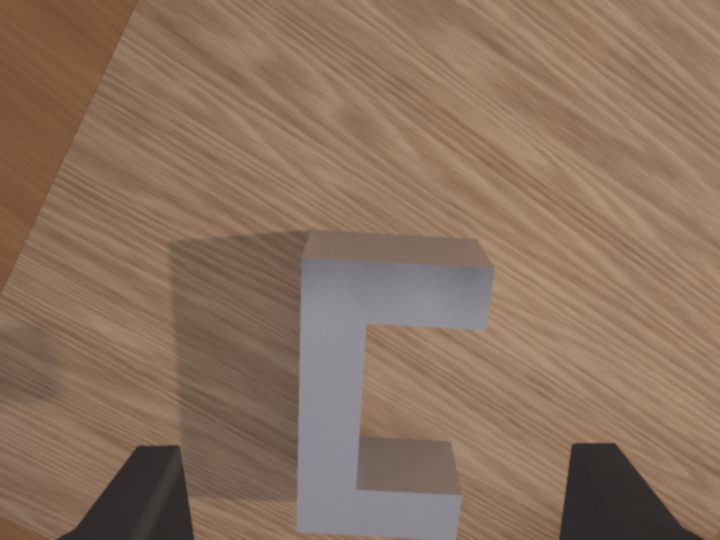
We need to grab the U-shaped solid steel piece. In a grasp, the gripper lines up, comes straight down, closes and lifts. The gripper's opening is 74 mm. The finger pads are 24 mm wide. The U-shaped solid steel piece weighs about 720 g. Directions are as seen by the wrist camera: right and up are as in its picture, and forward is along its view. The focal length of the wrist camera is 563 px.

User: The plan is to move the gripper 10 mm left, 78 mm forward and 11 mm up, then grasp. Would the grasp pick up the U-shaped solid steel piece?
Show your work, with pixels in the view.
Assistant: Open fingertips: (228, 370) and (448, 369)
Their height above the table: 12 mm
Way in: clear.
The fingers overlap it by 17 mm from their tips.
Width at the pads: 20 mm
Once gripped, the pads press on it head-on.
Weight: about 720 g
Center of mass: (366, 387), 12 mm horizontally from the middle of where it's gripped
The pads can hold that.
Answer: Yes

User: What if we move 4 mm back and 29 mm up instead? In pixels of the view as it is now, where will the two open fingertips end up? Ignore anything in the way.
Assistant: (181, 352) and (572, 348)
